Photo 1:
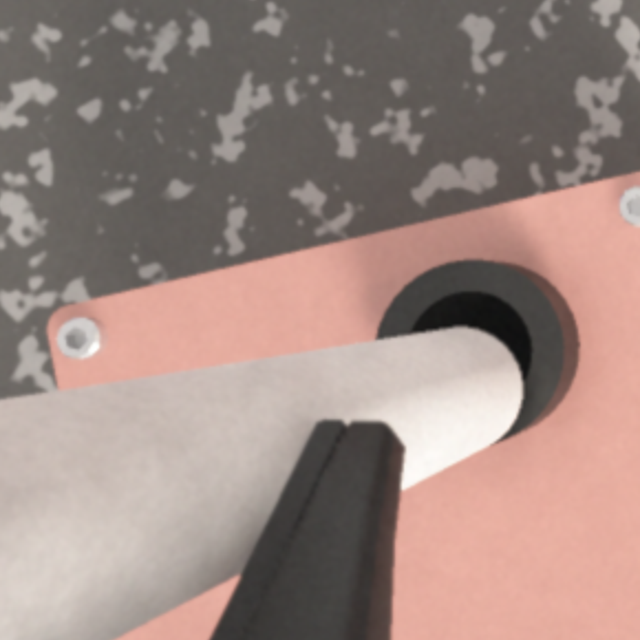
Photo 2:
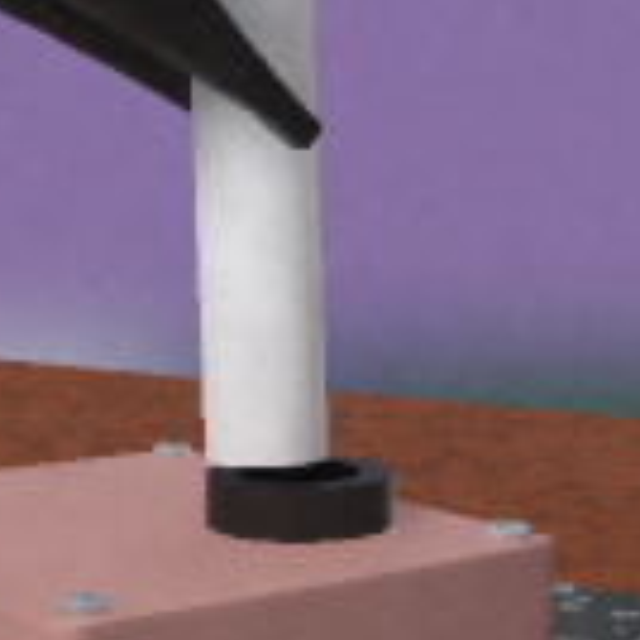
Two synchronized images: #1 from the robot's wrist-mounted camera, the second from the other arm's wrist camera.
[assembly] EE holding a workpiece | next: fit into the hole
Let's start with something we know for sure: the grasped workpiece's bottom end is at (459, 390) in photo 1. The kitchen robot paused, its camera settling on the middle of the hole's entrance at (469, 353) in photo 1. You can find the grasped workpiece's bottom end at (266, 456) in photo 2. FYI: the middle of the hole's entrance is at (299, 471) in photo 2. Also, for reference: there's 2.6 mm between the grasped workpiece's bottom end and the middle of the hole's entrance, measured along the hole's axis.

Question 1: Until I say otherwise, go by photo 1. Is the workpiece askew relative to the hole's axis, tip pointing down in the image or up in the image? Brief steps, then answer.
Tip at (459, 390)
50 mm back along its center line: (178, 482)
If it were straight, that would be at (184, 464)
The difference has a component of 16.8 px down in the image
At about 12.56 px/mm, that's 16.8 / 12.56 = 1.3 mm
Its tail end leans asin(1.3 / 50) = 1° that way, so its tip points up in the image
Final answer: Up
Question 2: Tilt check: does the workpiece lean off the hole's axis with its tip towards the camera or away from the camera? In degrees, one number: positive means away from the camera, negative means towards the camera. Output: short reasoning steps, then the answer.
Tip at (459, 390)
50 mm back along its center line: (178, 482)
If it were straight, that would be at (184, 464)
The difference has a component of 9.7 px away from the camera
At about 13.01 px/mm, that's 9.7 / 13.01 = 0.7 mm
Its tail end leans asin(0.7 / 50) = 1° that way, so its tip points towards the camera
Final answer: -1
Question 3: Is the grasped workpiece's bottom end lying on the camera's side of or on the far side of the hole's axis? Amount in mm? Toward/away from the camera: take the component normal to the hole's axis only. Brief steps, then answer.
Photo 1: tip at (459, 390), hole at (469, 353)
Photo 2: tip at (266, 456), hole at (299, 471)
Let g be the gap along the axis, d the offset away from photo 1's camera, and s the offset downward in photo 1
s ≈ 4.9 mm
In photo 1 it looks 2.0 mm out along the axis: 0.39 g + 0.92 d - 0.04 s = 2.0
In photo 2 it looks 2.2 mm out along the axis: 0.98 g + 0.15 d - 0.11 s = 2.2
Solving: g = 2.6 mm, d = 1.3 mm
Final answer: Far side, 1.3 mm
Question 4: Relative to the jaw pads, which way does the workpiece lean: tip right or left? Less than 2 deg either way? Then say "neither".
neither
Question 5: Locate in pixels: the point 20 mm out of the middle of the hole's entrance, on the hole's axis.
(398, 365)
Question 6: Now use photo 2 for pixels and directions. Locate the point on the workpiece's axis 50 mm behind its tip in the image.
(253, 105)
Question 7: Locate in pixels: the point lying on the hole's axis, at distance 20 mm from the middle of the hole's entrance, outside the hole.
(298, 333)
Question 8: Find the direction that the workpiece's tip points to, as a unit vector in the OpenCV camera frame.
[0.04, 1.00, 0.06]
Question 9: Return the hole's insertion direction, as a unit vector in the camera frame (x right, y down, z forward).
[0.01, 1.00, 0.06]
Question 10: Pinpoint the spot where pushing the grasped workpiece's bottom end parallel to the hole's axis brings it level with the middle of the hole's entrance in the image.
(266, 474)
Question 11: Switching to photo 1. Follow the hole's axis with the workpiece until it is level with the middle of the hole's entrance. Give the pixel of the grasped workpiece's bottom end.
(467, 388)
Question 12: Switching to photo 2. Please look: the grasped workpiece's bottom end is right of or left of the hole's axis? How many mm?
Left, 4.7 mm
